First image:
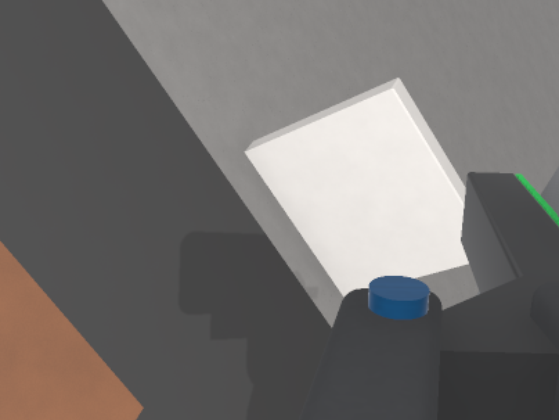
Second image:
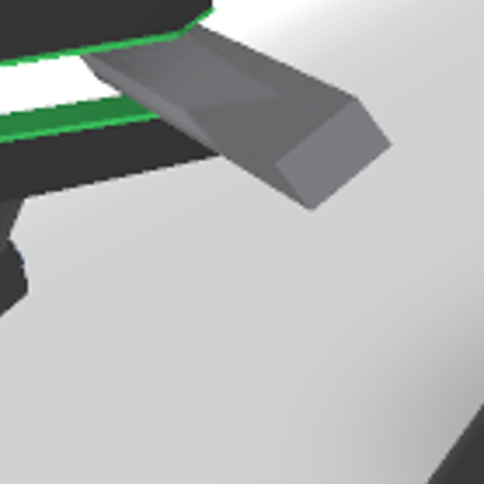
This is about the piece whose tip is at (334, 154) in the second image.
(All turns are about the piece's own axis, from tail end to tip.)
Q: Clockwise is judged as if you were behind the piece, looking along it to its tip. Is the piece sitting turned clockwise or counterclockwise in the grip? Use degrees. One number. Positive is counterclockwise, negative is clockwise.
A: -19
